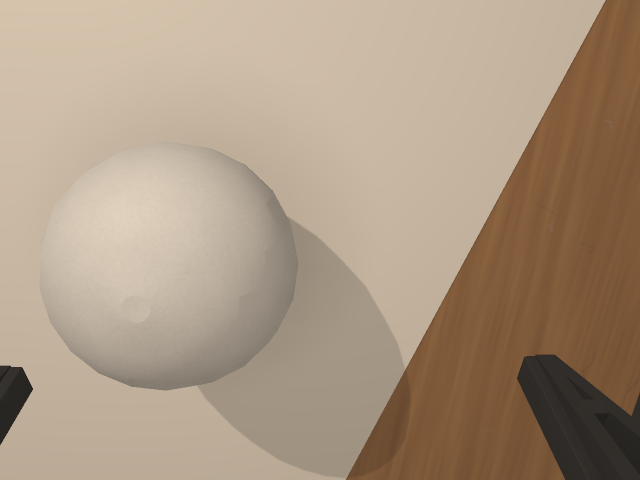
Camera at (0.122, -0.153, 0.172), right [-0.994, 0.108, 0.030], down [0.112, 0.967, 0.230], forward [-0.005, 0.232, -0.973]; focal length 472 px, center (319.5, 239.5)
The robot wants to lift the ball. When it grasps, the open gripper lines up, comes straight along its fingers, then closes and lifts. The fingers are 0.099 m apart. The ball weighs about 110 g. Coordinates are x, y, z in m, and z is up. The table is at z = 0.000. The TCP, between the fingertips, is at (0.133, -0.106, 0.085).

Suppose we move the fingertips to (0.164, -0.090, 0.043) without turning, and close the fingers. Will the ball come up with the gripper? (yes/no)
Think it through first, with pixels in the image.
Open fingertips: (17, 364) and (353, 357)
Their height above the table: 0.043 m
Way in: clear.
The fingers overlap it by 0.013 m from their tips.
They meet a corner or a slope.
That's too steep for friction to hold.
Answer: no

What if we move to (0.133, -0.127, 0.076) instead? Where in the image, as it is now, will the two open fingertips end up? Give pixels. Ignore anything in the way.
(29, 267) and (500, 260)

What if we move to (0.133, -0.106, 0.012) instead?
(147, 271) and (429, 266)

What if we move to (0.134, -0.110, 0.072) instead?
(51, 334) and (486, 326)

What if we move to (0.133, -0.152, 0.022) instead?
(107, 137) and (429, 135)
